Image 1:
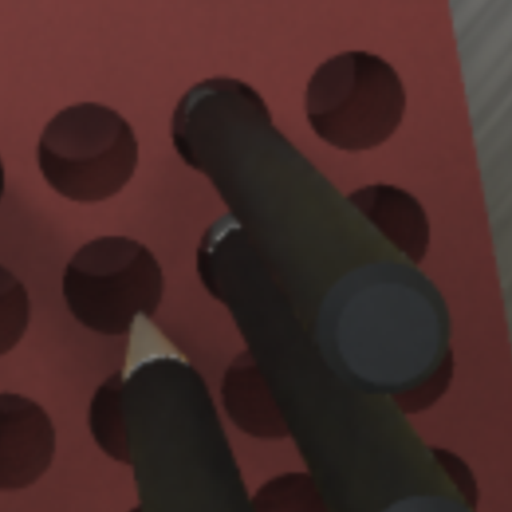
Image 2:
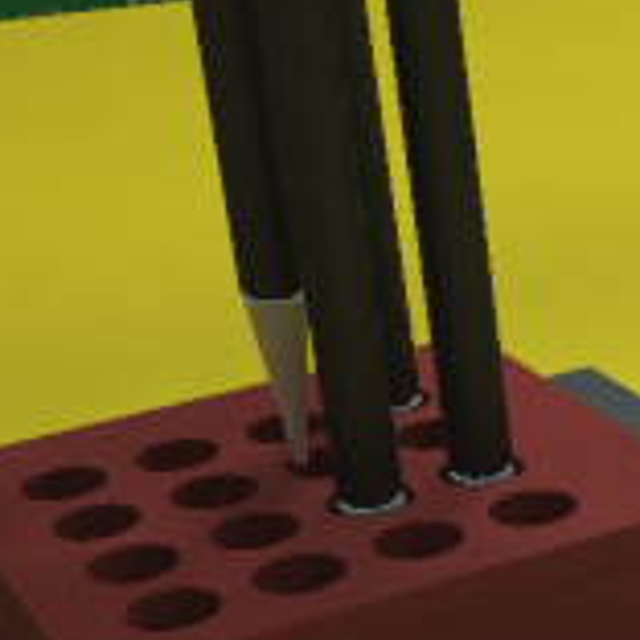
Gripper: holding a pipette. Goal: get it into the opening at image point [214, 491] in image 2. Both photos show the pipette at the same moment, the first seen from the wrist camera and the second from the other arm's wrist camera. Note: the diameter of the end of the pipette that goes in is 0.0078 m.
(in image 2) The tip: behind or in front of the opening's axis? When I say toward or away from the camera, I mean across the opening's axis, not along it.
behind
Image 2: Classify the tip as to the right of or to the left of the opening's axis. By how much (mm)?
right, 11.0 mm
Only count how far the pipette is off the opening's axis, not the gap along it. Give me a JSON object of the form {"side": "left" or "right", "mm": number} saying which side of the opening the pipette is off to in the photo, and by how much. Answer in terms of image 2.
{"side": "right", "mm": 11.0}
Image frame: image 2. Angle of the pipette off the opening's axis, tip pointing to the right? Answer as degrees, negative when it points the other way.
0
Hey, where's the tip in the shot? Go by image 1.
[140, 320]
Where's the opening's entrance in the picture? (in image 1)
[138, 416]
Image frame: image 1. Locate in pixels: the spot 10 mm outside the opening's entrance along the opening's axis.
[147, 455]
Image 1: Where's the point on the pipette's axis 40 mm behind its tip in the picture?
[189, 486]
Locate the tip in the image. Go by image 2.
[302, 460]
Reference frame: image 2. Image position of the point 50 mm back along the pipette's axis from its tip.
[236, 54]
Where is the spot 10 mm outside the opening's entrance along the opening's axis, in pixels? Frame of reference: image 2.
[200, 415]
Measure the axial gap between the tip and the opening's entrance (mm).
1.9 mm
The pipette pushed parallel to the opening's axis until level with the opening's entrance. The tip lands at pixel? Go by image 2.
[304, 474]
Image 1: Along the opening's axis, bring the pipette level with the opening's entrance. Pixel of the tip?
[138, 315]
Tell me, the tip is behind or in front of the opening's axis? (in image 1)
in front
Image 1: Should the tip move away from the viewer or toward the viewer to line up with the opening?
away
